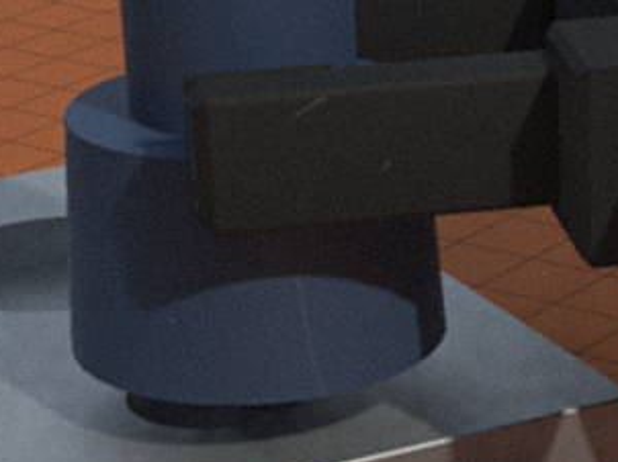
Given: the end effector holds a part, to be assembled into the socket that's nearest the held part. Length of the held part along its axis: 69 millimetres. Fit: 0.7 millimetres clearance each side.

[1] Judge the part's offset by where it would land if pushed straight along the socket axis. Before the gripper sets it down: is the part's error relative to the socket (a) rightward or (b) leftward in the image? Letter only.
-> a
